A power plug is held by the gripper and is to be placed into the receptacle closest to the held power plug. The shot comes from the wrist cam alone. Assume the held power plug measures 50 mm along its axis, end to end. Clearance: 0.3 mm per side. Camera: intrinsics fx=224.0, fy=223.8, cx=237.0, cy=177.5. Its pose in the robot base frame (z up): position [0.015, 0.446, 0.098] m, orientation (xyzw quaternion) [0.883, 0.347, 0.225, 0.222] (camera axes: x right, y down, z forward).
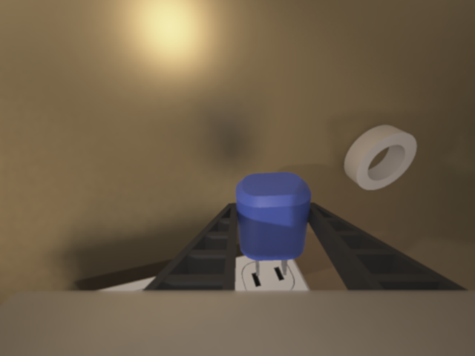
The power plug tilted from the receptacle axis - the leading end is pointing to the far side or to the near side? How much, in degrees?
near side, 3.3°
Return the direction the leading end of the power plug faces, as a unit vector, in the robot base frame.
[0.77, -0.64, 0.07]
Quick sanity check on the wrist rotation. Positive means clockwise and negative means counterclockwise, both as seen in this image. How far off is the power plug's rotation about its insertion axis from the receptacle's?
14.5°
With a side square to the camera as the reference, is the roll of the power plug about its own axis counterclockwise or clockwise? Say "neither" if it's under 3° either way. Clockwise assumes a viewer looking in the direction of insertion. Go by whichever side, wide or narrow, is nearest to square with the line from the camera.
counterclockwise
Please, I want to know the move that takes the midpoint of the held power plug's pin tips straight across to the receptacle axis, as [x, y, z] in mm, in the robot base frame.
[0.2, 0.2, -3.3]
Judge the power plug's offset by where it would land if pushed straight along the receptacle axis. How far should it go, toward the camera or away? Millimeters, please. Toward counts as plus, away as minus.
-3.1 mm
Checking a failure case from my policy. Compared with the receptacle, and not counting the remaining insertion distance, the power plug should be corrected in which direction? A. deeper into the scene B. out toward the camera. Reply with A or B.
A
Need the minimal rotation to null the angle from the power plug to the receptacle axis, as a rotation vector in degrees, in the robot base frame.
[3, 3, -1]
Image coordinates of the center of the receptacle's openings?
(267, 276)
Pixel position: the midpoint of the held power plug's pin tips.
(270, 270)
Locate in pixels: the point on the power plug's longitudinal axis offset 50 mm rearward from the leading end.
(272, 184)
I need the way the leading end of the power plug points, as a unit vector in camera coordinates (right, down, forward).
[0.06, 0.85, 0.52]
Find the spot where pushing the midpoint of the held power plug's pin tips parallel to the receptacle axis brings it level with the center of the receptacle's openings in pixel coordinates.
(269, 282)
